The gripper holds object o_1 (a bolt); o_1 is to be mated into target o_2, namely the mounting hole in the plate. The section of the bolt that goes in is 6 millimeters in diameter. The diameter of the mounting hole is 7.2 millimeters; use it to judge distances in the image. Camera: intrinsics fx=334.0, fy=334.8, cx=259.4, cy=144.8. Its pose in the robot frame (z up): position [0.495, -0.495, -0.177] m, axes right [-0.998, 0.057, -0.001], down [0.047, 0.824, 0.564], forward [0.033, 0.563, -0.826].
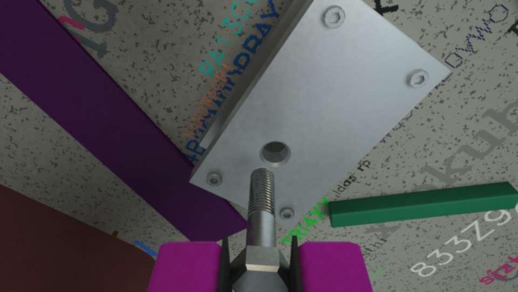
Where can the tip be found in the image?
[262, 176]
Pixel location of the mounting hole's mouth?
[275, 154]
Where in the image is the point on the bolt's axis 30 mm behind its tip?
[260, 278]
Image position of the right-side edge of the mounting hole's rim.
[288, 153]
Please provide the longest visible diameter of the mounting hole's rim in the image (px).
26 px
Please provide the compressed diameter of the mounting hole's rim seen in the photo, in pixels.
21 px
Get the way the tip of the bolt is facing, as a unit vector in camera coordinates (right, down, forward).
[0.02, -0.49, 0.87]
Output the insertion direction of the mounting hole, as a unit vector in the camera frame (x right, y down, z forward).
[0.00, -0.56, 0.83]
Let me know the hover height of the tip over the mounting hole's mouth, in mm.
11 mm
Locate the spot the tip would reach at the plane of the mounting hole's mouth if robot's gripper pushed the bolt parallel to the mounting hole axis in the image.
[262, 150]
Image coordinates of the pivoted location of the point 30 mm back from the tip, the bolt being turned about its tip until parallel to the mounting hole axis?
[263, 287]
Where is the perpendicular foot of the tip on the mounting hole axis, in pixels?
[276, 180]
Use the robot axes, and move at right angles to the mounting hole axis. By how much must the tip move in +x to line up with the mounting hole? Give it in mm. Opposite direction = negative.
-4
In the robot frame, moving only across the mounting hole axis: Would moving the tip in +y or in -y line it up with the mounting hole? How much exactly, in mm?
+y, 1 mm
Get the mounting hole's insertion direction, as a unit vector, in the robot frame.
[0.00, 0.00, -1.00]
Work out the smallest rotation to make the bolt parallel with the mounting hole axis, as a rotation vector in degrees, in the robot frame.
[-5, -1, 0]
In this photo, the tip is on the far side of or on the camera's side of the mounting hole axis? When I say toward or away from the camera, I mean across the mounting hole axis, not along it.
Camera's side
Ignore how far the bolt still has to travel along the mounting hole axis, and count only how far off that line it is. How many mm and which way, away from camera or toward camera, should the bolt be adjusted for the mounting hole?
1 mm away from the camera.
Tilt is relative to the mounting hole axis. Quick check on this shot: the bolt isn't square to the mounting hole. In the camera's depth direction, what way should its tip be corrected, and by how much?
Toward the camera, 5°
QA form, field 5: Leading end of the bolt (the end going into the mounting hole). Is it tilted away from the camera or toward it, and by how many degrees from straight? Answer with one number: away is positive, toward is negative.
5°
